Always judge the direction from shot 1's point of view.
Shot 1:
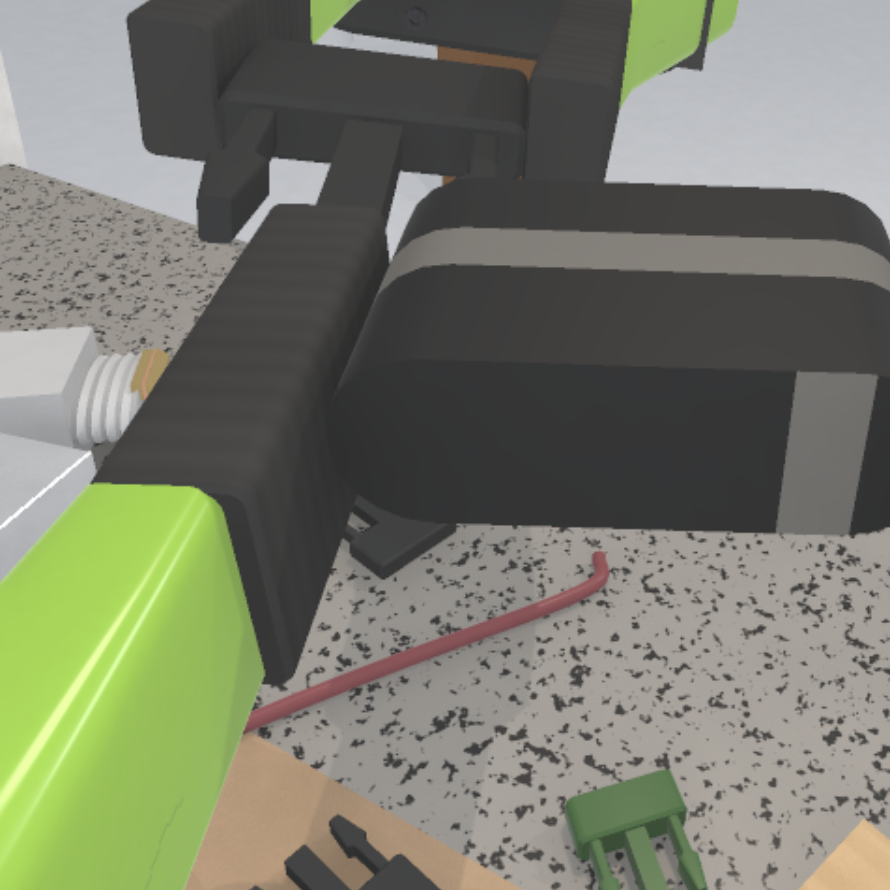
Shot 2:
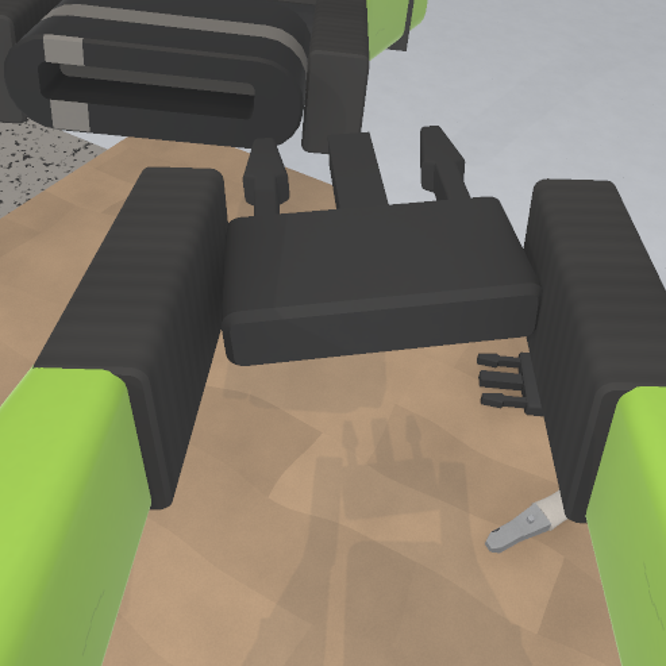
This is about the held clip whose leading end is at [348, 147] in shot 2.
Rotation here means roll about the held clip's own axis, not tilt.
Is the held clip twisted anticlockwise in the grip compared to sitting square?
No
